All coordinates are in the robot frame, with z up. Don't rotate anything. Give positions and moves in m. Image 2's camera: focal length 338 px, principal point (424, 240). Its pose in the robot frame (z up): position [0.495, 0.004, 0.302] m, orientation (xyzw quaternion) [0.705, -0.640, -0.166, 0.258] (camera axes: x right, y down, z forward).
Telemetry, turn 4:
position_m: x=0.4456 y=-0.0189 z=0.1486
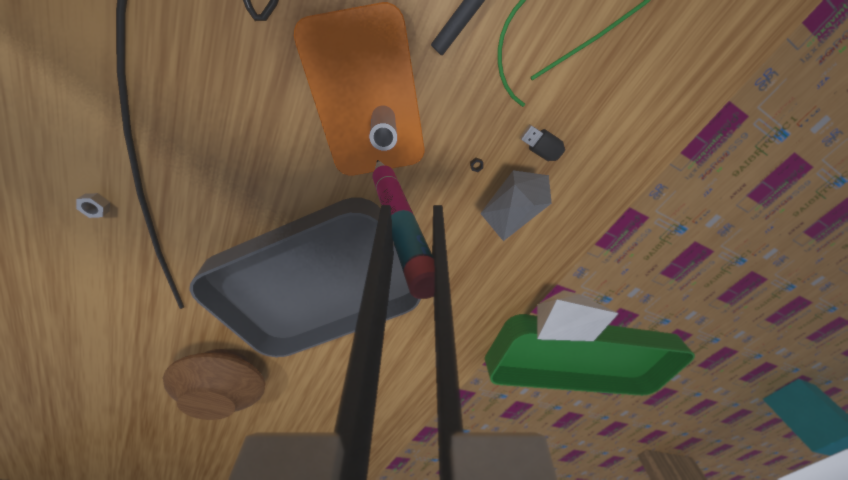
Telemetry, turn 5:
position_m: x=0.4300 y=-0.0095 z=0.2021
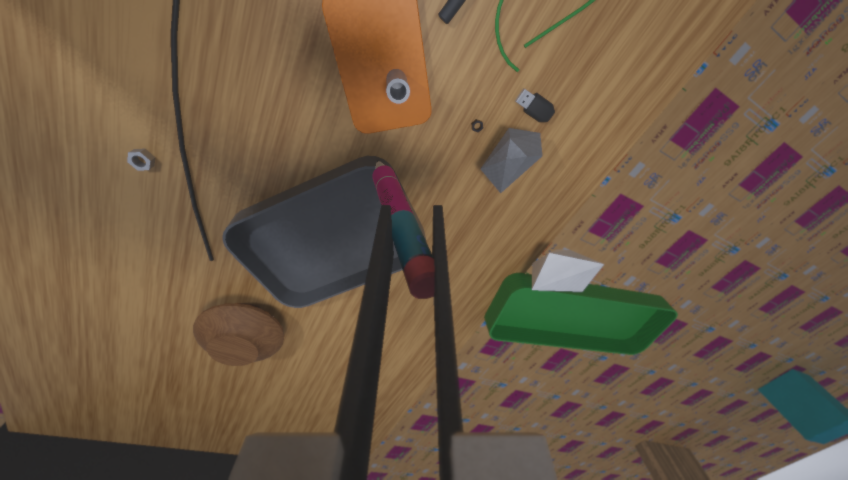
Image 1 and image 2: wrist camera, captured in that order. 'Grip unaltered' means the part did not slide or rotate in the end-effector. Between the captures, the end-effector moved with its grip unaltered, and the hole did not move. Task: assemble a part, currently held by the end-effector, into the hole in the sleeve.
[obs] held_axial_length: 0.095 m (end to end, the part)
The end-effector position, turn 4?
x=0.4456 y=-0.0189 z=0.1486
